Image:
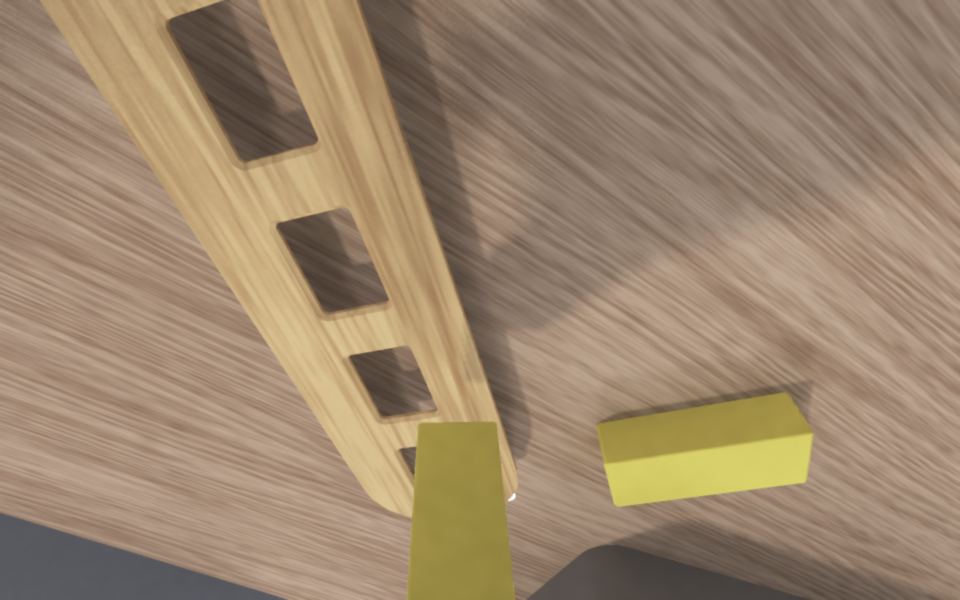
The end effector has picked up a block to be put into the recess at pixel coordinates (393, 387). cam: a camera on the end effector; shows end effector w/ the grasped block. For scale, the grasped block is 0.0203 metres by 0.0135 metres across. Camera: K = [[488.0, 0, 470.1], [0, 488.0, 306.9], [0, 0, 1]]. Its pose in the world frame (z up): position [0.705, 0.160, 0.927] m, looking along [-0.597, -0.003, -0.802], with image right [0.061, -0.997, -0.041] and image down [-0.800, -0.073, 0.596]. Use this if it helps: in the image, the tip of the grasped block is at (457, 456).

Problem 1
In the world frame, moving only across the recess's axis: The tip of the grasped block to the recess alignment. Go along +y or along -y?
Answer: +y
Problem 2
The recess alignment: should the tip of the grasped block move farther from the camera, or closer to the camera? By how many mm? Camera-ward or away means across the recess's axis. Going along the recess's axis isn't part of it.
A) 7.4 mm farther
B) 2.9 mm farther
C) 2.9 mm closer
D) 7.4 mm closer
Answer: A
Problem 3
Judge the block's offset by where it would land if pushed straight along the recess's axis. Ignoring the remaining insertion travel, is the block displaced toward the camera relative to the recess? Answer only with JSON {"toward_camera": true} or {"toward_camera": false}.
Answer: {"toward_camera": true}
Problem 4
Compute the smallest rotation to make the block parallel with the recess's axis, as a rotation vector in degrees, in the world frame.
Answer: [-4, -1, 0]
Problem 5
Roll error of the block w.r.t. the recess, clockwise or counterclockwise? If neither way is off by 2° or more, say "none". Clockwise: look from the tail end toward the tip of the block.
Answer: clockwise
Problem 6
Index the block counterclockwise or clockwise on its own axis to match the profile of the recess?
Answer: counterclockwise
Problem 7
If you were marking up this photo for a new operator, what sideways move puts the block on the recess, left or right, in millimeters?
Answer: Left, 14.8 mm
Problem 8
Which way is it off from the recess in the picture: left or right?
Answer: Right
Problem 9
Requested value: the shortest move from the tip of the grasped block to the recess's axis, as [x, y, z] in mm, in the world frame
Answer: [-5.9, 15.5, 0.0]
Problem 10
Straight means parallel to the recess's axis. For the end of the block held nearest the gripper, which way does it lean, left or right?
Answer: right
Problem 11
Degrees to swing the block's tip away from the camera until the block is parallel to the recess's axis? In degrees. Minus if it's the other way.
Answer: -2
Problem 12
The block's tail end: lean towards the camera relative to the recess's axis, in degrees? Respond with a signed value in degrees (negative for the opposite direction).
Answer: 2
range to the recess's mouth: 11.3 cm
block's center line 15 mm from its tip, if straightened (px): (451, 535)
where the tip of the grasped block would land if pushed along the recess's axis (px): (463, 373)
